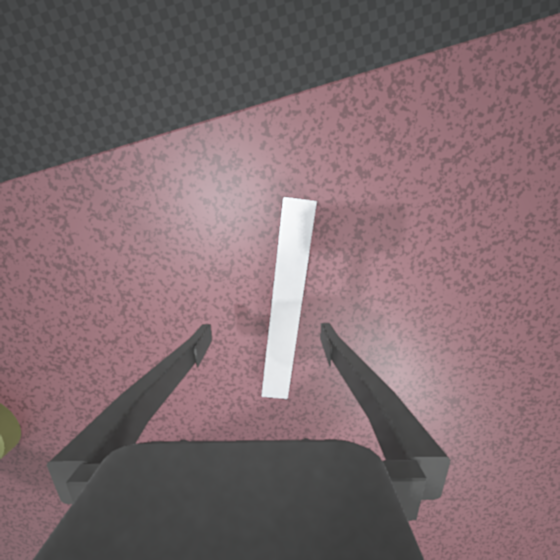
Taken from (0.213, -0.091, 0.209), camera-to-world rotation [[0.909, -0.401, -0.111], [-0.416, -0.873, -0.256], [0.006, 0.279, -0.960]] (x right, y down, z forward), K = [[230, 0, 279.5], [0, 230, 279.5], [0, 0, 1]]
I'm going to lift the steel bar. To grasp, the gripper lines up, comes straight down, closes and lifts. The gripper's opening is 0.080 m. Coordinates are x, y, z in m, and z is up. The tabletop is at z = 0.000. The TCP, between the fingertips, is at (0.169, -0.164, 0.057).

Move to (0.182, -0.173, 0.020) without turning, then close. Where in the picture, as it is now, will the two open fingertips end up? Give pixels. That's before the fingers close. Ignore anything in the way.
(241, 314) and (330, 313)

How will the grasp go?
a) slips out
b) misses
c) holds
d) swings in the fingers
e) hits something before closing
b

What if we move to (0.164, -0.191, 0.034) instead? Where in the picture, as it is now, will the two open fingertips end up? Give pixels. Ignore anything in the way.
(229, 346) and (321, 345)

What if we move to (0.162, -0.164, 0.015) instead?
(217, 312) and (305, 311)
